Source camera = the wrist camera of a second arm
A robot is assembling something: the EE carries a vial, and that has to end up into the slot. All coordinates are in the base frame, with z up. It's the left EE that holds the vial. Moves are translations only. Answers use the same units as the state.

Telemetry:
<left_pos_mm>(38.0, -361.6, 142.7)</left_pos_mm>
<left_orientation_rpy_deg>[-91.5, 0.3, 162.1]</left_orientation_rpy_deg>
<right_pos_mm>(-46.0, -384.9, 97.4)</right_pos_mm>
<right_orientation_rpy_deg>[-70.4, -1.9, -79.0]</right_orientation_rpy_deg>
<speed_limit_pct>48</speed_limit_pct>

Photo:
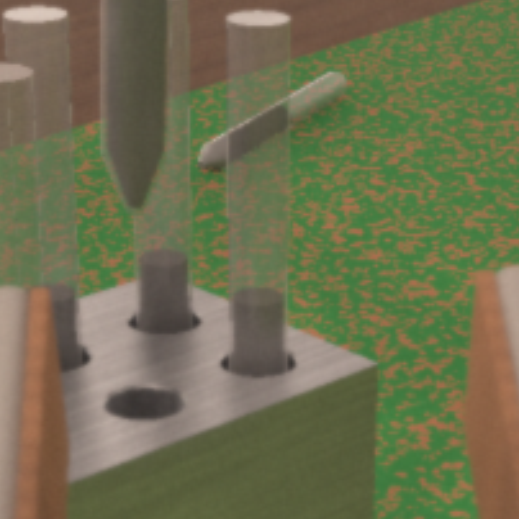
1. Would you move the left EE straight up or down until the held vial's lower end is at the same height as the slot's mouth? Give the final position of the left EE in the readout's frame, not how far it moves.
(38.0, -361.6, 113.0)

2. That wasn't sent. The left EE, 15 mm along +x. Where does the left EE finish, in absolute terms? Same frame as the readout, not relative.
(53.0, -361.6, 142.7)
